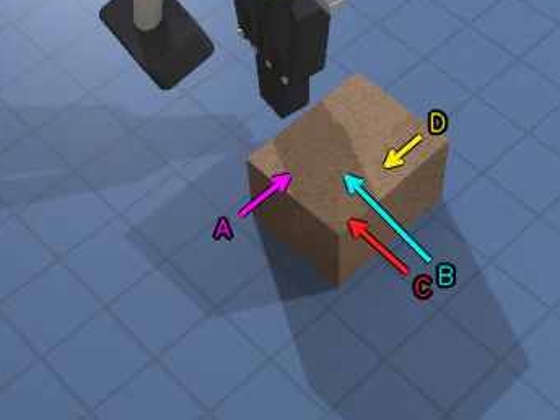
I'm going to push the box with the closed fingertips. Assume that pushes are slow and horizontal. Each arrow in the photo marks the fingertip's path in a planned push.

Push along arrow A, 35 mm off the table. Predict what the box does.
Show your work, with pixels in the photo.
The push goes from (242, 213) to (287, 176).
In the photo, it goes mostly right.
The center of mass is at (348, 178). Projected to the push's height, it's at (348, 169).
The push's line passes above the center of mass.
Pushing right, above the center of mass, turns it clockwise.
Answer: It slides, and turns clockwise by about 15° (seen from above).
